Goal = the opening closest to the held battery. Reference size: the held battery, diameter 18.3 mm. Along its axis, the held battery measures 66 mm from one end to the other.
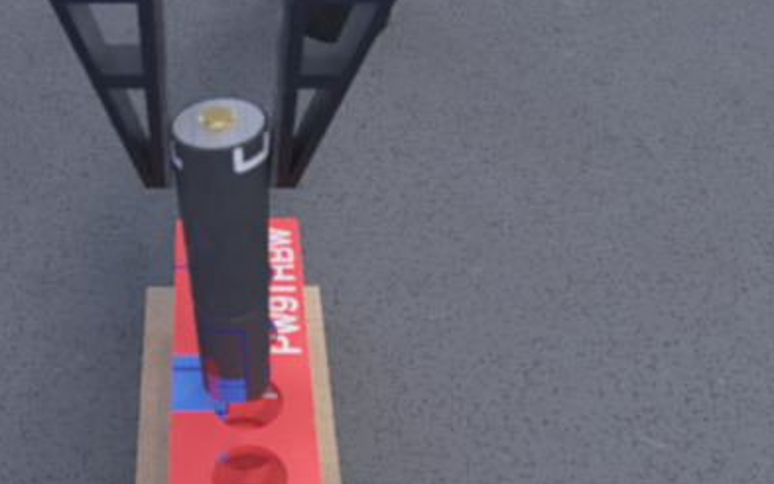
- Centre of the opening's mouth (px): [247, 400]
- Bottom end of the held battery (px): [236, 378]
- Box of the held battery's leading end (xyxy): [202, 354, 271, 404]
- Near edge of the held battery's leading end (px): [234, 404]
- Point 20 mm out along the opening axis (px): [250, 348]
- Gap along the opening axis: 0.45 cm
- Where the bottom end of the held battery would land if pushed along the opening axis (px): [236, 389]
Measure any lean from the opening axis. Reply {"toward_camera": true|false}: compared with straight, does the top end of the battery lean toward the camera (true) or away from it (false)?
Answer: {"toward_camera": false}
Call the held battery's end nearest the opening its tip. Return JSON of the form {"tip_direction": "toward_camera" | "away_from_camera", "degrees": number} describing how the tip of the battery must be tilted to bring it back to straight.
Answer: {"tip_direction": "away_from_camera", "degrees": 4}
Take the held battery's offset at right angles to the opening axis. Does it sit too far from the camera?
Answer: Yes.
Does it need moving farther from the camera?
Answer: No.
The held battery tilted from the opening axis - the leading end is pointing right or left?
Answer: Right
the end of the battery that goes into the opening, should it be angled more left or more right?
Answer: left
